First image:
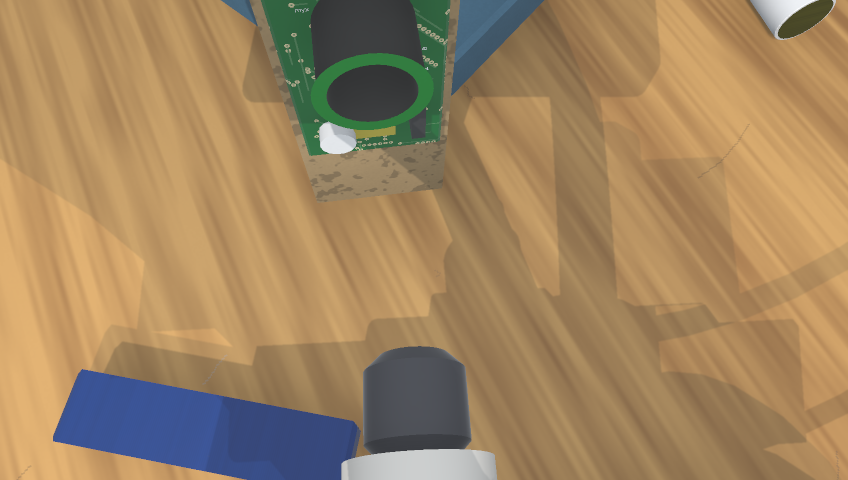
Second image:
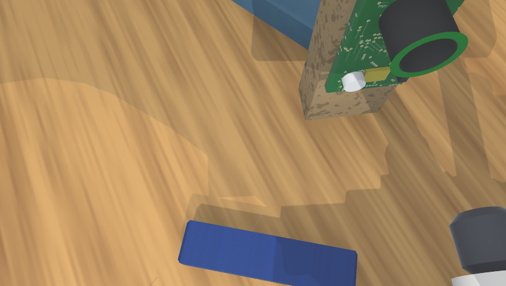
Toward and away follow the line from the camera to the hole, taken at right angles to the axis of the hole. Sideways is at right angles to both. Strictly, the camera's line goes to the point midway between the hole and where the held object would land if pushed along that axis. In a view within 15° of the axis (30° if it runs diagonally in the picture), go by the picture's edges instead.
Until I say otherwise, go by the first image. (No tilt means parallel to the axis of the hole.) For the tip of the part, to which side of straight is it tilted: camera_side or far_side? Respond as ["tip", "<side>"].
["tip", "far_side"]

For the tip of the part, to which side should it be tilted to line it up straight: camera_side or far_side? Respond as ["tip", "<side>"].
["tip", "camera_side"]

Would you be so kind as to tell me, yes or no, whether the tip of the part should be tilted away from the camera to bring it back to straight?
No

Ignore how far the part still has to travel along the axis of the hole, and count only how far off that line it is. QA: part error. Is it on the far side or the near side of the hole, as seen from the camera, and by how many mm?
Far side, 4.8 mm

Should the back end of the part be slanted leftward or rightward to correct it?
It should be slanted rightward.

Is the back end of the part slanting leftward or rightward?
It slants leftward.

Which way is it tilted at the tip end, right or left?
right

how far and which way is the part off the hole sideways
0.9 mm right
